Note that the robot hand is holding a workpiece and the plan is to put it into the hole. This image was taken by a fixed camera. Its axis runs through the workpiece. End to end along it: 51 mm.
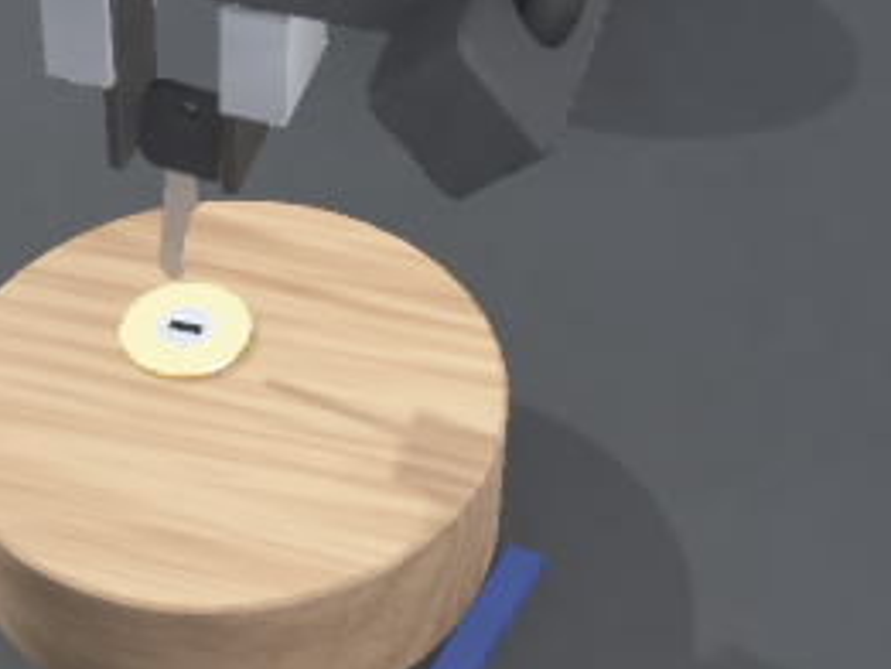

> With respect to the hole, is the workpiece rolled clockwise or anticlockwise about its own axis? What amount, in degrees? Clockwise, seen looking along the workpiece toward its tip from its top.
Can't tell exactly from this view: somewhere between 18° clockwise and 18° anticlockwise. I'd look again from closer, or from another side.
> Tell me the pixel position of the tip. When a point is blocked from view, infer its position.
(174, 276)
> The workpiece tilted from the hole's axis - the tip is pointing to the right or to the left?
left
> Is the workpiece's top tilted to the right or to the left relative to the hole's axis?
right
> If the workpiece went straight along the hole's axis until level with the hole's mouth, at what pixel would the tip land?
(181, 335)
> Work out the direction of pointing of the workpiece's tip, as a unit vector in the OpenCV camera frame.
[-0.10, 0.66, 0.75]
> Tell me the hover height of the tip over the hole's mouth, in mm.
18.6 mm
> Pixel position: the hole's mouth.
(185, 327)
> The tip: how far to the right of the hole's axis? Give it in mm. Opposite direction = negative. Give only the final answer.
-1.3
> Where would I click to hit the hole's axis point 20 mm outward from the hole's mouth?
(179, 263)
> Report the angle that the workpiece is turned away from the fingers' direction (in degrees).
6°
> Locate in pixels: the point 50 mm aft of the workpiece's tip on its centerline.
(192, 96)
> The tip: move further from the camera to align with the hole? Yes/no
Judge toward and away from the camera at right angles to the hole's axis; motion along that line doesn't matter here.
yes
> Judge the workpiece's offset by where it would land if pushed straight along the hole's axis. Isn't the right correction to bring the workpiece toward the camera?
No
